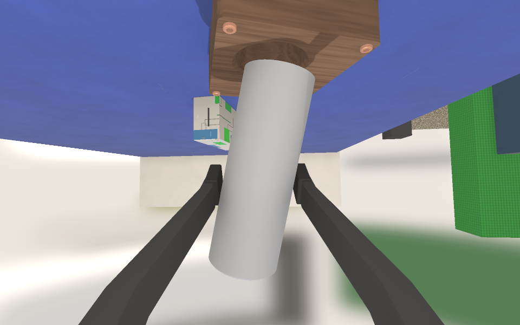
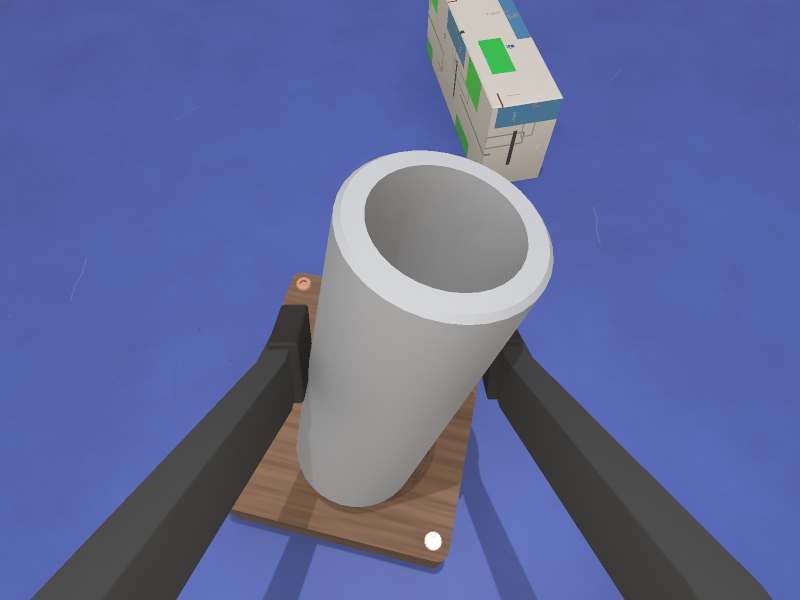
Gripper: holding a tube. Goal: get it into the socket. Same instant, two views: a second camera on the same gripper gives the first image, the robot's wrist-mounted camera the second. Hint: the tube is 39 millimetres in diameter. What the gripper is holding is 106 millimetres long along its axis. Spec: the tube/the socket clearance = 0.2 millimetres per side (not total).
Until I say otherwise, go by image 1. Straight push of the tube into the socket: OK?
No. Tilt the tube's rear end 12 degrees right and 5 degrees closer to the camera, pivoting on its tip. Shift the tube 5.2 mm left and 4.4 mm farther from the camera. Then slide it straight in.
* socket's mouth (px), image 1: [270, 63]
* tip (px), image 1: [279, 75]
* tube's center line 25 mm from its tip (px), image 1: [270, 120]
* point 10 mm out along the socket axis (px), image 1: [270, 80]
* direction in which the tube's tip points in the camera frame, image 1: [0.19, -0.98, -0.04]
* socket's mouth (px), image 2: [373, 437]
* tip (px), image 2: [357, 444]
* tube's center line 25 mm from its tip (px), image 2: [369, 414]
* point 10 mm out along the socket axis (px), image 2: [372, 429]
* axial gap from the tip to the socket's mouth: 8.9 mm
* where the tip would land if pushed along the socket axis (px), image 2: [359, 451]
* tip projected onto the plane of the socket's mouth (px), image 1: [279, 59]
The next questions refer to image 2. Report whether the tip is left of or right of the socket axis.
left
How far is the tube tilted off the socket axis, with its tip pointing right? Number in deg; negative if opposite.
-12
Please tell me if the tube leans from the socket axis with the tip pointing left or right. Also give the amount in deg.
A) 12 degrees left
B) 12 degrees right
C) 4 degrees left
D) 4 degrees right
A
